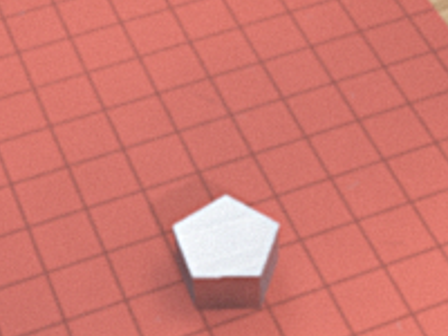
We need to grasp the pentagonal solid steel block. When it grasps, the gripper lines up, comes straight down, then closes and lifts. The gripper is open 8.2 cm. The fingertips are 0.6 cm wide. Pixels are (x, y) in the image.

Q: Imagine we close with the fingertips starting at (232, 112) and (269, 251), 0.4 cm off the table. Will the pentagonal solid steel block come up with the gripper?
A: No.
